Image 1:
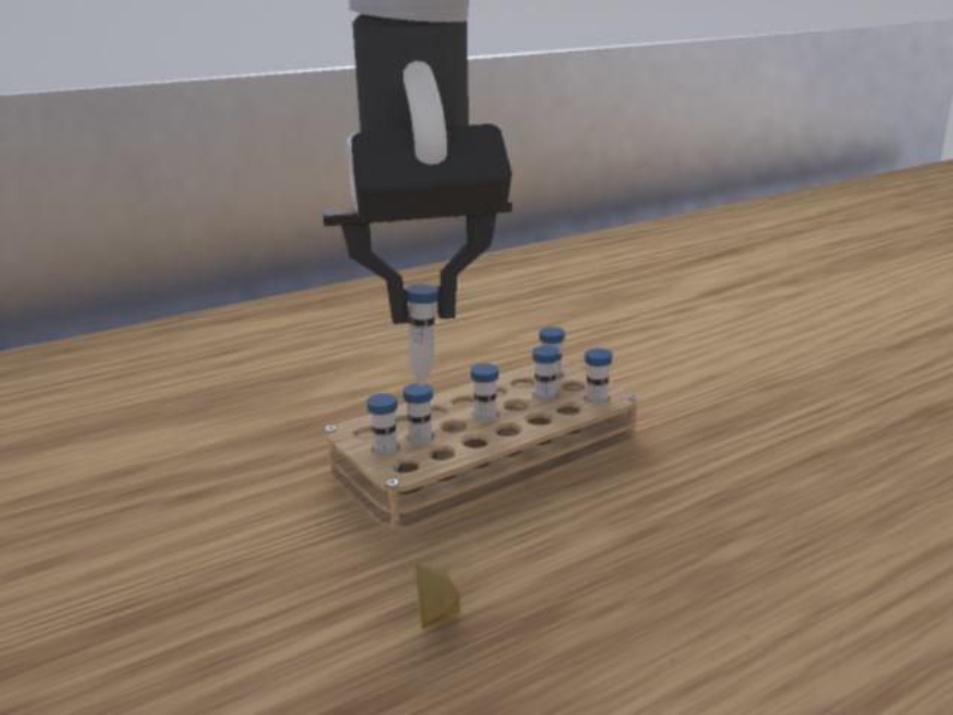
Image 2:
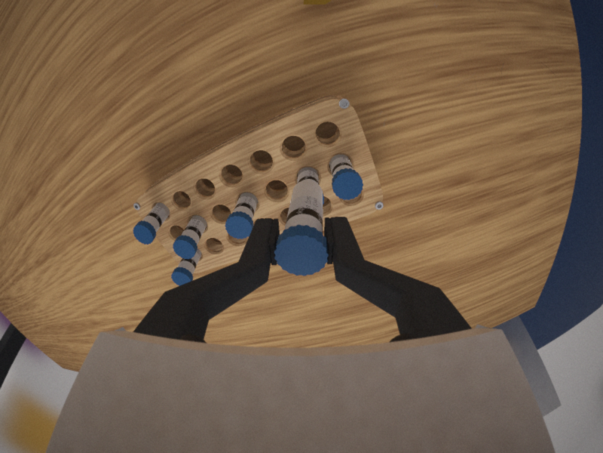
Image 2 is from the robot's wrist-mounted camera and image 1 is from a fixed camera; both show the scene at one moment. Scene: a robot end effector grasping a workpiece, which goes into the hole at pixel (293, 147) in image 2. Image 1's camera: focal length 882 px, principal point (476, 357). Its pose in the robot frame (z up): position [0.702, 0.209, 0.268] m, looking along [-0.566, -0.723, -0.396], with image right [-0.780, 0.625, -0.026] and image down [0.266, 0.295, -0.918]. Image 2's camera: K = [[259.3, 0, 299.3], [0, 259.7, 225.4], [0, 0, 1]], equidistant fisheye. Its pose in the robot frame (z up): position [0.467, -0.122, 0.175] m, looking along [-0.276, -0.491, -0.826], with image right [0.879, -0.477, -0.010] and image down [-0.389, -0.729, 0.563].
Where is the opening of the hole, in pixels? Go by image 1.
(441, 452)

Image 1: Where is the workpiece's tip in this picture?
(421, 384)

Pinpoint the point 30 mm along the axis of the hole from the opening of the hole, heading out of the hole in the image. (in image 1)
(439, 407)

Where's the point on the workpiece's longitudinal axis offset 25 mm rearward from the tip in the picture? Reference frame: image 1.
(421, 344)

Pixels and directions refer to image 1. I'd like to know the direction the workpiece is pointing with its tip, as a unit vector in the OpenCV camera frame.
[-0.04, 0.92, 0.38]

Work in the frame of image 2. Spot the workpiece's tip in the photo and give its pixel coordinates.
(308, 182)

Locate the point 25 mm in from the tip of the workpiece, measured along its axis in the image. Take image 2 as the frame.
(306, 206)

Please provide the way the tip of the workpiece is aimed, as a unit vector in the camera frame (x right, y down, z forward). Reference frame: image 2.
[0.07, -0.56, 0.82]

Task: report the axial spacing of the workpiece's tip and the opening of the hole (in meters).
0.0426

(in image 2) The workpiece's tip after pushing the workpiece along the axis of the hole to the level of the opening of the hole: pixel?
(307, 155)

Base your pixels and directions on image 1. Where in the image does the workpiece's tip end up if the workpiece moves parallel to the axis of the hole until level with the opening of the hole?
(424, 449)

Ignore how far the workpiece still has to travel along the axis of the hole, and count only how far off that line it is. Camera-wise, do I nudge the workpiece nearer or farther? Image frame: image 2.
nearer

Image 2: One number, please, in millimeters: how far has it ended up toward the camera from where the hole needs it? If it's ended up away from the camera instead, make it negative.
-5.5 mm

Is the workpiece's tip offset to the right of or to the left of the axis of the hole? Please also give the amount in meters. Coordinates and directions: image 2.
0.0093 m right

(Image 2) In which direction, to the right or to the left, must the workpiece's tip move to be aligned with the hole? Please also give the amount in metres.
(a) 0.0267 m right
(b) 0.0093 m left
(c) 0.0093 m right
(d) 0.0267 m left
b

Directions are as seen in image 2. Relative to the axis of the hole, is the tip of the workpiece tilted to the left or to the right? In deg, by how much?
3.6° right

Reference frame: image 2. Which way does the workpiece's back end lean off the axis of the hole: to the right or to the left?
left
